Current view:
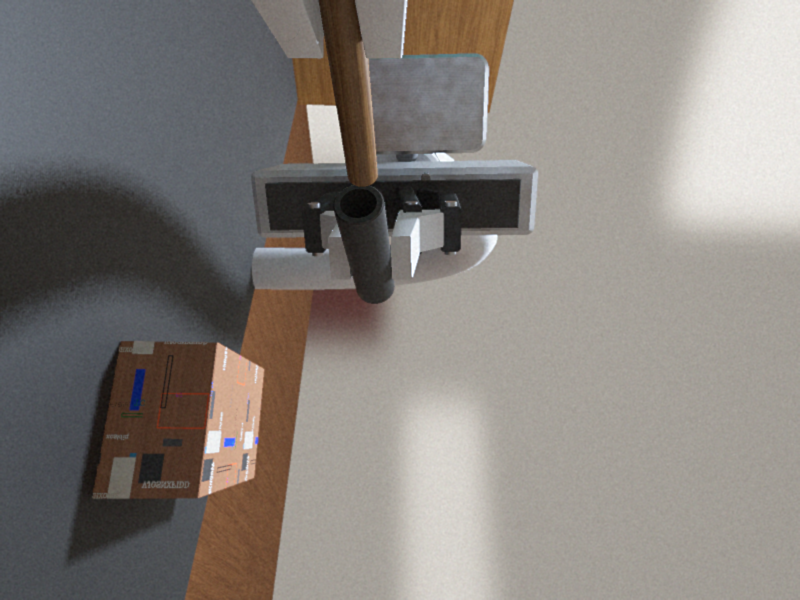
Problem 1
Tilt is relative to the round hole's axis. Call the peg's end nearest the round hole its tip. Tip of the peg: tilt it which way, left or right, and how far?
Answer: 2.1° to the right
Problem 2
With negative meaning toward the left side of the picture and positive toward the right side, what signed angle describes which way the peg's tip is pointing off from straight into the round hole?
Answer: -2.1°
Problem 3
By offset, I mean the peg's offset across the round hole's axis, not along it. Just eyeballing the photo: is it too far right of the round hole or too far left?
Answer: It's too far right.
